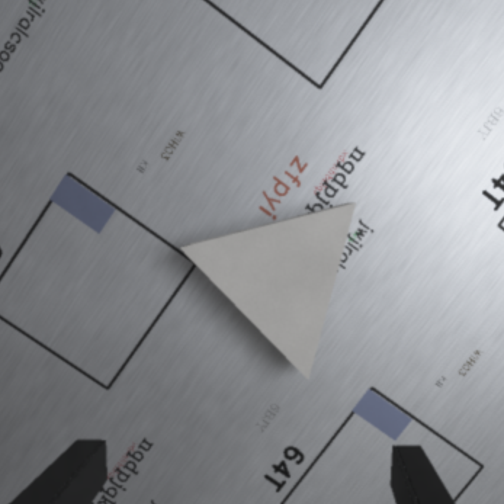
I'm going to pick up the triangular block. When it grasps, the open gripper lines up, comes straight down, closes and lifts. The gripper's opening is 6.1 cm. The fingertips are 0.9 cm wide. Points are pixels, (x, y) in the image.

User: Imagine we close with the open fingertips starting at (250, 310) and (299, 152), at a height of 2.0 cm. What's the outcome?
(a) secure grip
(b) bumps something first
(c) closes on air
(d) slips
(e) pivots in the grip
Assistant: b
